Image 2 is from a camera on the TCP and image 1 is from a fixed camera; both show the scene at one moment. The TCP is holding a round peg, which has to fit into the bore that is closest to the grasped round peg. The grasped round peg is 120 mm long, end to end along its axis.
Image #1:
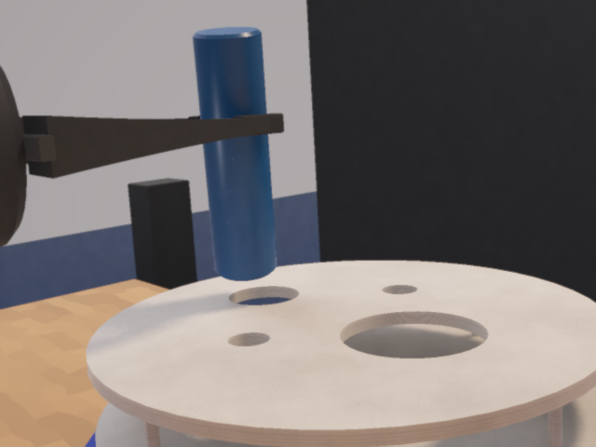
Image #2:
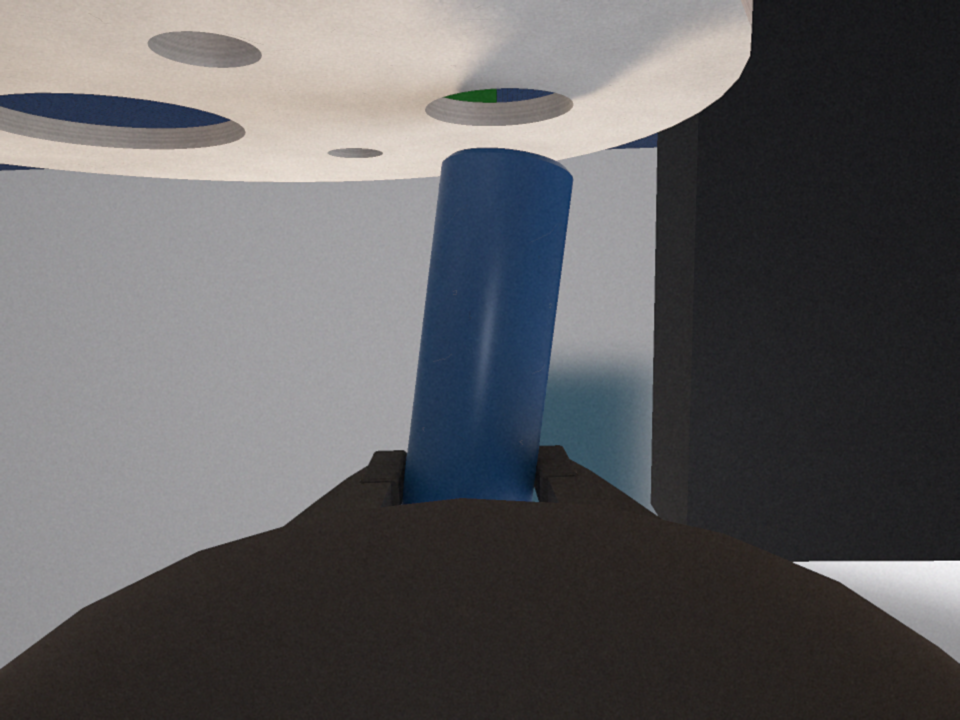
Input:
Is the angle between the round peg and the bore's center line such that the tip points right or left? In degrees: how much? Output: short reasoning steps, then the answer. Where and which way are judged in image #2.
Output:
Tip at (508, 167)
50 mm back along its center line: (482, 373)
If it were straight, that would be at (511, 372)
The difference has a component of 28.8 px left
At about 4.02 px/mm, that's 28.8 / 4.02 = 7.2 mm
Its tail end leans asin(7.2 / 50) = 8° that way, so its tip points right
Answer: 8 degrees right
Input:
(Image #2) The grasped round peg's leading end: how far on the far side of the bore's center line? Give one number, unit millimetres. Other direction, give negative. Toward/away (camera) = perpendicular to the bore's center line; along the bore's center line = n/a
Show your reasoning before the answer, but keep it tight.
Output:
Image #2: tip at (508, 167), bore at (499, 109)
Image #1: tip at (246, 269), bore at (264, 295)
Let g be the gap along the axis, d the offset away from image #2's camera, and s the offset to the right in image #2
s ≈ 2.0 mm
In image #2 it looks 12.9 mm out along the axis: 0.97 g + 0.23 d = 12.9
In image #1 it looks -8.3 mm across the axis (right is positive): 0.79 d - 0.61 s = -8.3
Solving: g = 15.4 mm, d = -9.0 mm
Answer: -9.0
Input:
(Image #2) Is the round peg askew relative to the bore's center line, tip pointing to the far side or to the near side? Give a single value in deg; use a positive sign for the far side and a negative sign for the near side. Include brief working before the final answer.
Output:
If it were straight, the round peg would be seen about 81° from end-on
It's seen about 75° from end-on
Its tail end leans 81 - 75 = 6° to the near side, so its tip points to the far side
Answer: +6
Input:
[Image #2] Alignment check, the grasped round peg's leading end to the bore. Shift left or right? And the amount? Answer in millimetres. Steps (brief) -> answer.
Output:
Tip at (508, 167), bore at (499, 109)
Gap along the axis ≈ 15.4 mm
Pushed straight in, it lands at (506, 99)
Its miss has a component of 8.0 px right
Scale that way ≈ 4.11 px/mm
Offset = 8.0 / 4.11 = 1.9 mm
Answer: 1.9 mm left
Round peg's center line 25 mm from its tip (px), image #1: (242, 224)
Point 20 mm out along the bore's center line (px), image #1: (261, 258)
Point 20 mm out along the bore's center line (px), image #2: (500, 191)
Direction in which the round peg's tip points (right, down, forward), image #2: [0.12, -0.99, -0.05]
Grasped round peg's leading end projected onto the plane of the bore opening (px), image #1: (248, 298)
